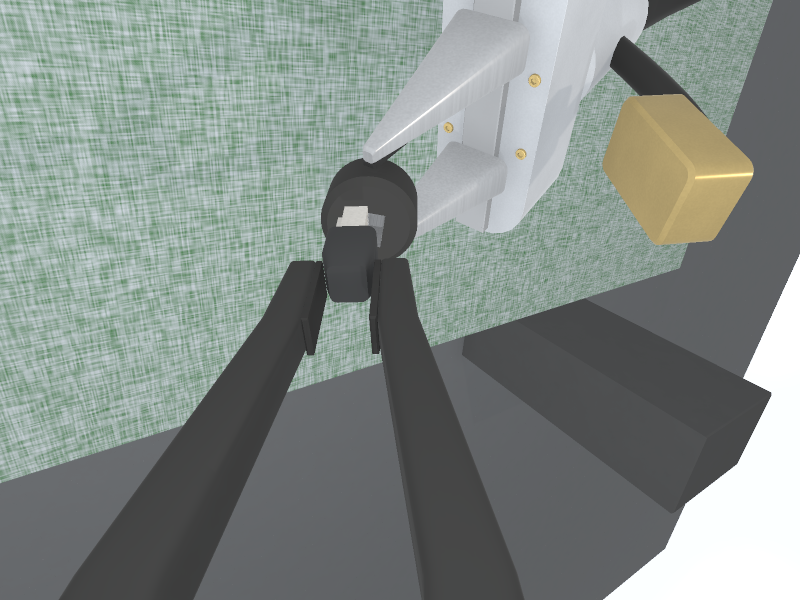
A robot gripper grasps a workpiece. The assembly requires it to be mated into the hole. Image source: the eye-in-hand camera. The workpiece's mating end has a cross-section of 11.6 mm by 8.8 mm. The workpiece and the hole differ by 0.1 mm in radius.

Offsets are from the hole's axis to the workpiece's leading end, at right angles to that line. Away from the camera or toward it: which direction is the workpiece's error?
Toward the camera.
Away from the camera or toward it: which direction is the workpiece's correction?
Away from the camera.
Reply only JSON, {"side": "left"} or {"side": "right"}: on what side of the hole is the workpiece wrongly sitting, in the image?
{"side": "left"}
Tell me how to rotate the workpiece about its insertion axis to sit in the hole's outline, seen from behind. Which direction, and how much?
Clockwise, 12 degrees
